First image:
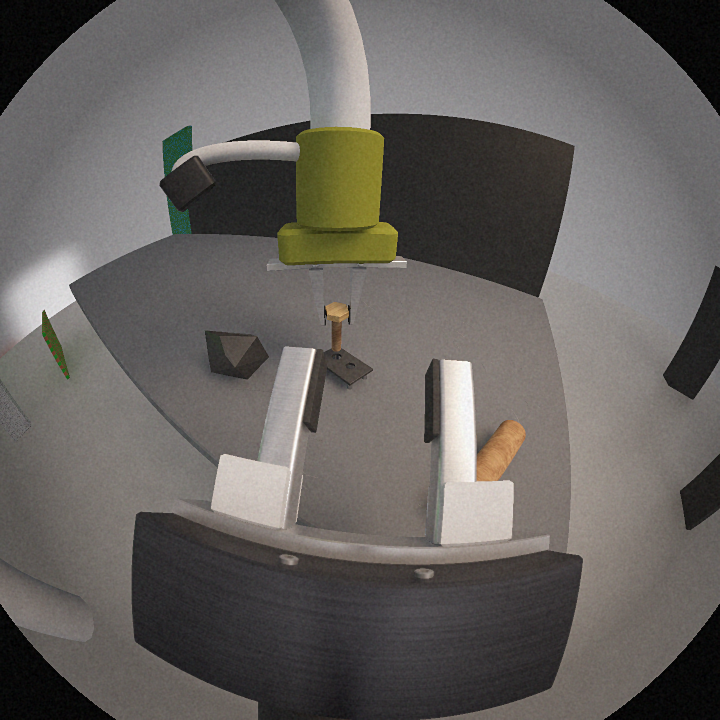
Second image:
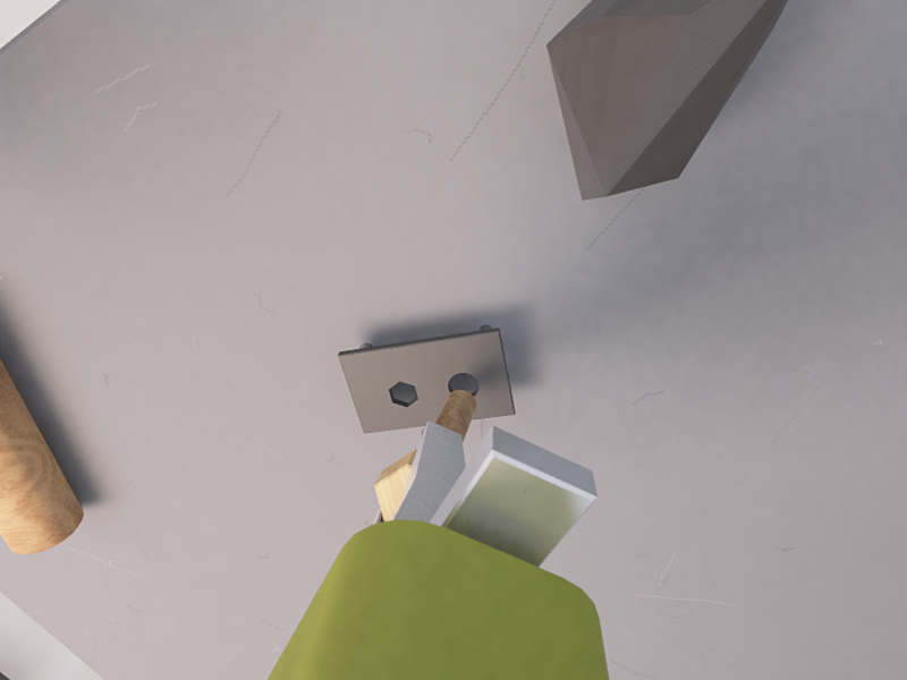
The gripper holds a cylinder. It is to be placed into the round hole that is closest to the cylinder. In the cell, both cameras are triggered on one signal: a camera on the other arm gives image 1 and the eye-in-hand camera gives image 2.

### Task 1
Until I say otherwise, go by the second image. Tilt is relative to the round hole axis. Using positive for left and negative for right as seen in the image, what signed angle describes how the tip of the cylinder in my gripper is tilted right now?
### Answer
-8.7°

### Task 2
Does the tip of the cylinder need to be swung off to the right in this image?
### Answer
No.

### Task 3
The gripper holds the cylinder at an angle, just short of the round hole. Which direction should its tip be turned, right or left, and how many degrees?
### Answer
Left, 8.7 degrees

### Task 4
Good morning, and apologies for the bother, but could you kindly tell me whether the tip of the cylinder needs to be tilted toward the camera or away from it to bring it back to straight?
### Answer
Toward

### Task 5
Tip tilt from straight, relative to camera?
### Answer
2.9° away from the camera.
